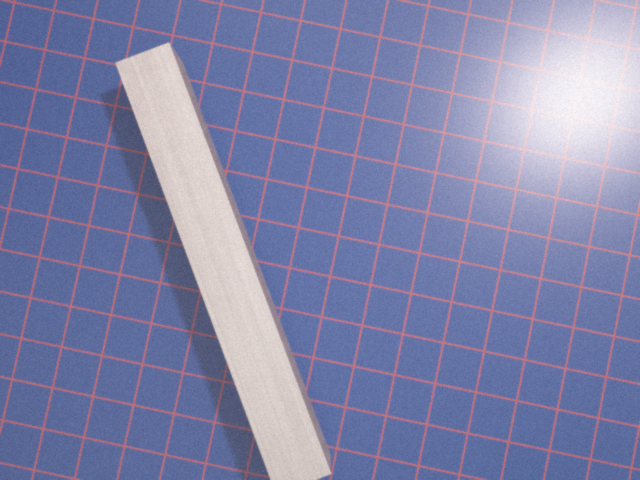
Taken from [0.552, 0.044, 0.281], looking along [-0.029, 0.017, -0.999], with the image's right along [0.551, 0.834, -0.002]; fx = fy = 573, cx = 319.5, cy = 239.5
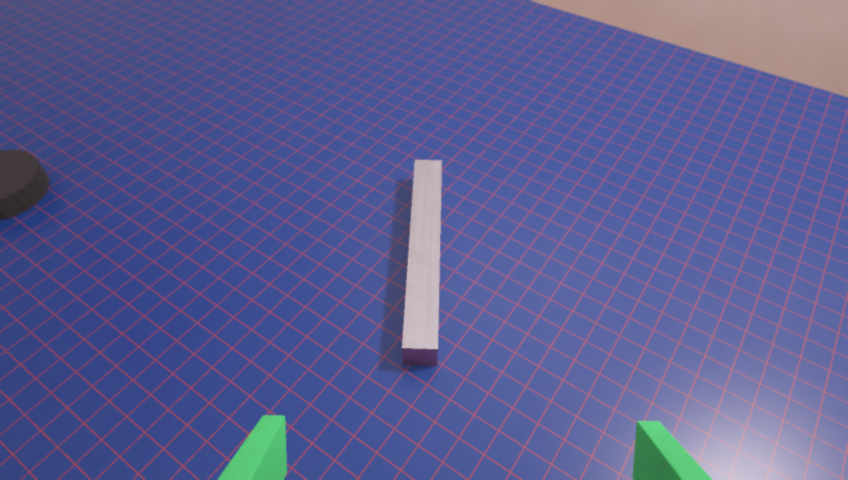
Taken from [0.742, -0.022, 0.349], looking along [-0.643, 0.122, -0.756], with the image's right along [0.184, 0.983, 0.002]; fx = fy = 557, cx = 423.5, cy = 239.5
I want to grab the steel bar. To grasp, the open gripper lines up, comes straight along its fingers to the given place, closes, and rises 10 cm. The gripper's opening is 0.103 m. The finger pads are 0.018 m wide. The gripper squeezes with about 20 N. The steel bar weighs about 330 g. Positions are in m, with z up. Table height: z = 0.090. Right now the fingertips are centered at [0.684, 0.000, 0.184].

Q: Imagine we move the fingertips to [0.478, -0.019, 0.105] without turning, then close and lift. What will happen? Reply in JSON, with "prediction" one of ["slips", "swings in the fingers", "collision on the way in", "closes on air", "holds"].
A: {"prediction": "collision on the way in"}

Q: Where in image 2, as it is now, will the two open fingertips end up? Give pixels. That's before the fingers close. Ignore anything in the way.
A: [270, 180] and [432, 182]

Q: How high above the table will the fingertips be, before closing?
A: 0.015 m
